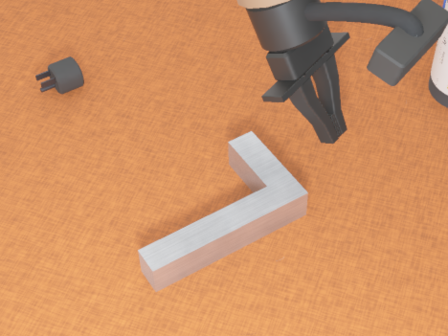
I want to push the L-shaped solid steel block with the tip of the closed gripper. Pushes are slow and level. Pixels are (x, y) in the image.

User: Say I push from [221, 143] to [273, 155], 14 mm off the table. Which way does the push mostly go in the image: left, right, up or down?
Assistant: right

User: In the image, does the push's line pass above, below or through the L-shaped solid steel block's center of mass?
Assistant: Above it

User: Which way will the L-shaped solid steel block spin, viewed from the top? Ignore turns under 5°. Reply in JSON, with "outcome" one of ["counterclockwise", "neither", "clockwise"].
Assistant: {"outcome": "clockwise"}
